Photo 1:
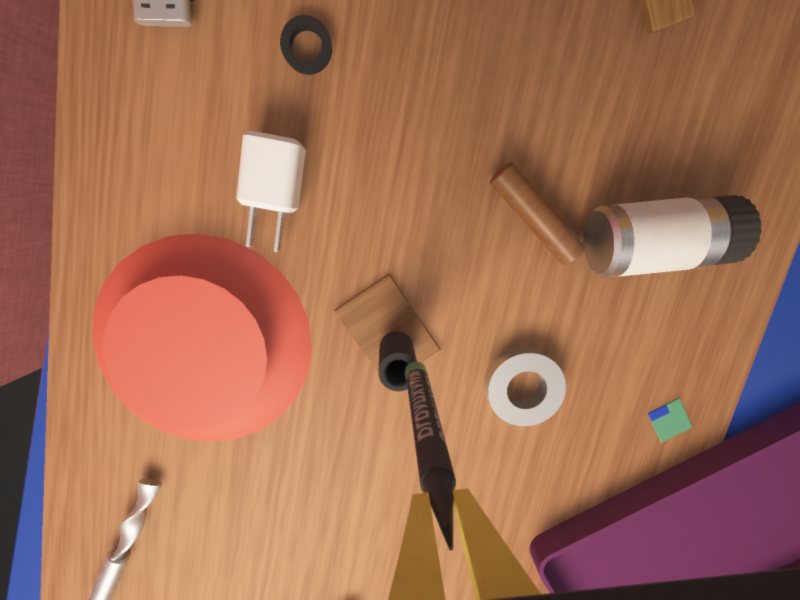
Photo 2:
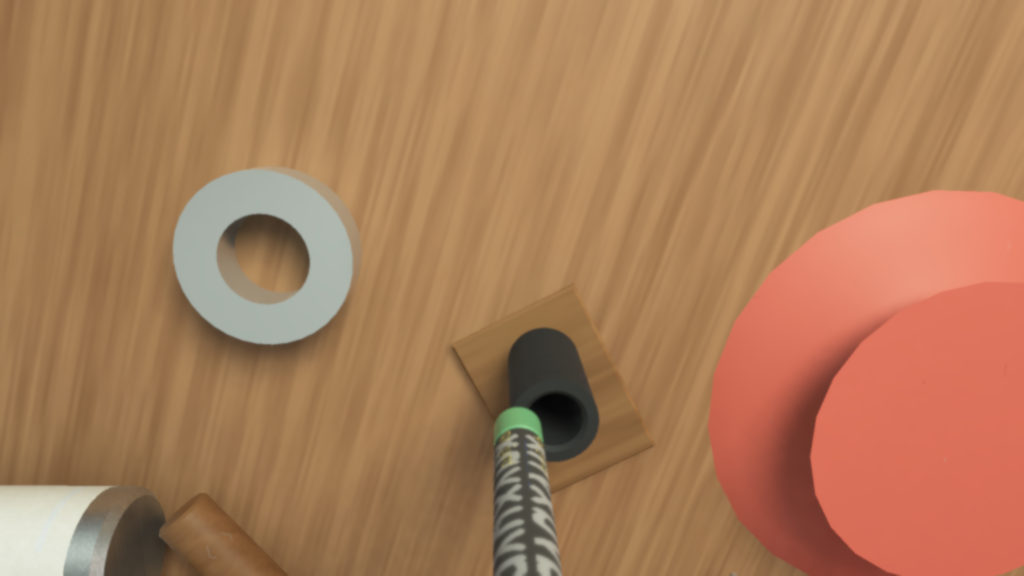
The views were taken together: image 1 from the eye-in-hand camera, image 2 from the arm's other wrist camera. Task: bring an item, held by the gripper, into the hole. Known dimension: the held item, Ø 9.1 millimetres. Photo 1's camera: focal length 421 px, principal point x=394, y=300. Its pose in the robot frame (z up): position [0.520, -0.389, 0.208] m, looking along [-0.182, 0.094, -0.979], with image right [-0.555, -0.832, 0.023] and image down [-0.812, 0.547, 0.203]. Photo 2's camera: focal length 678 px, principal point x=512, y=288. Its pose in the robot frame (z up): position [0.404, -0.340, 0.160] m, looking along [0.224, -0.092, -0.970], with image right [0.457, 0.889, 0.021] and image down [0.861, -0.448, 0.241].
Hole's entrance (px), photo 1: x=398, y=372
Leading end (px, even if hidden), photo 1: x=415, y=370
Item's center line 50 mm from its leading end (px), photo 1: x=427, y=429
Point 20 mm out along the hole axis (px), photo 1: x=400, y=391
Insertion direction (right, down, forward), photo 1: [-0.02, -0.20, 0.98]
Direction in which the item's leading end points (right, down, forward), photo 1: [-0.02, -0.20, 0.98]
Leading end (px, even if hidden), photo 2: x=517, y=426
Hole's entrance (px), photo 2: x=554, y=421
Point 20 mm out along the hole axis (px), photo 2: x=564, y=472
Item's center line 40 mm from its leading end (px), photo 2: x=525, y=554
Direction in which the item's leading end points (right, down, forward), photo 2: [-0.02, -0.24, 0.97]
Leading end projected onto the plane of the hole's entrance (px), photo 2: x=517, y=423
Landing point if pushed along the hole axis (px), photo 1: x=415, y=369
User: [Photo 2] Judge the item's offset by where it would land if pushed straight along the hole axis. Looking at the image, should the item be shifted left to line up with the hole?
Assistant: No
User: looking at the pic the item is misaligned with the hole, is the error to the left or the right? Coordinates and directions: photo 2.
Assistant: to the left
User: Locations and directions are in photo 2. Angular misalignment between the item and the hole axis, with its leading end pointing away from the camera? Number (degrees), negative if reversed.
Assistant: 0.0
